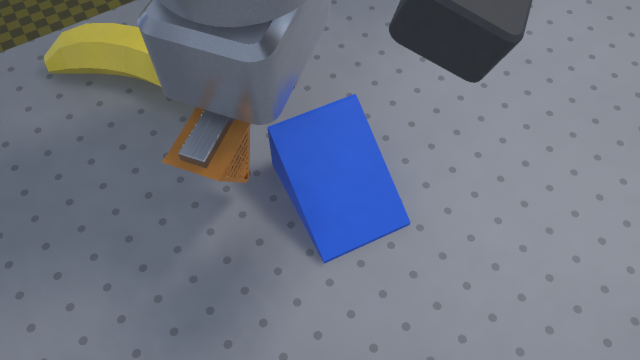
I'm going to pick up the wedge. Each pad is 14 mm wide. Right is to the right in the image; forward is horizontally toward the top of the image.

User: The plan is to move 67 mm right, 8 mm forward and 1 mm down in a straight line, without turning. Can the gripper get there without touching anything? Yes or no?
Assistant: No
